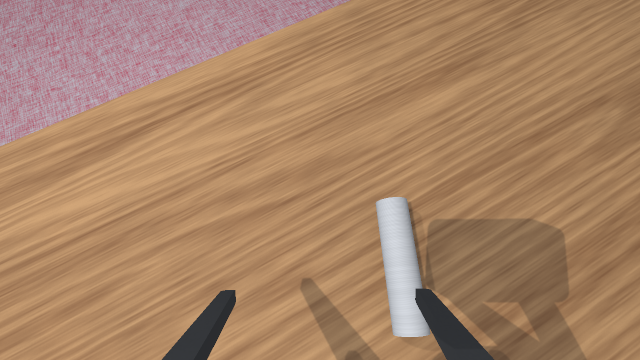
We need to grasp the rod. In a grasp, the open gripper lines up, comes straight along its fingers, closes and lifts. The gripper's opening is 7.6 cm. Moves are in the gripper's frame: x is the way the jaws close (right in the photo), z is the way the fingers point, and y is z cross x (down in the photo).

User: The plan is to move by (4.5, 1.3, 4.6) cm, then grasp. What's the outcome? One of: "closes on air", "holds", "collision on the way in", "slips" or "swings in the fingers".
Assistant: slips

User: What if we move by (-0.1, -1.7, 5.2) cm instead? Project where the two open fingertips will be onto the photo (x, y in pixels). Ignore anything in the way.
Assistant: (258, 220) and (386, 218)

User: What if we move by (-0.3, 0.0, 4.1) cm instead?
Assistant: (251, 255) and (385, 254)

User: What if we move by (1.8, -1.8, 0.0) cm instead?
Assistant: (276, 255) and (461, 253)

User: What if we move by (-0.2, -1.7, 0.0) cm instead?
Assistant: (228, 258) and (411, 256)

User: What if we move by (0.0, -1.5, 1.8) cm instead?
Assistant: (245, 247) and (405, 245)

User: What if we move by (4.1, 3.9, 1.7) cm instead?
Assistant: (332, 347) and (484, 347)

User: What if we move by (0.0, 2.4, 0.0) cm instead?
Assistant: (239, 345) and (413, 344)
